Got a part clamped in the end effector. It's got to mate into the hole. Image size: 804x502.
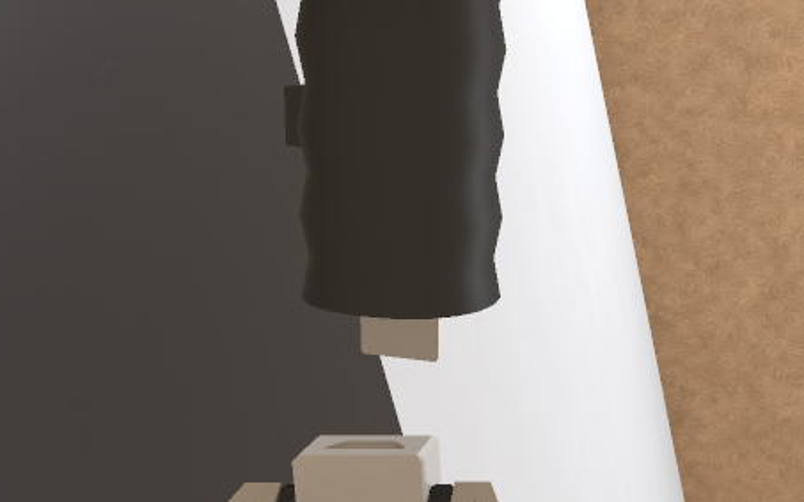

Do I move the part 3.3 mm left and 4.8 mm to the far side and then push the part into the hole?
No. Tilt the part's tail end 3.8° left and 3.2° to the far side, pivoting on its leading end. Roll it 8.2° counterclockwise, as seen from its tail end. Then make that move, and guide it straight in.
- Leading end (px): (403, 355)
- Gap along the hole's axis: 8.5 mm
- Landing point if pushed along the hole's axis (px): (410, 459)
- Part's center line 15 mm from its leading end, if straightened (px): (388, 159)
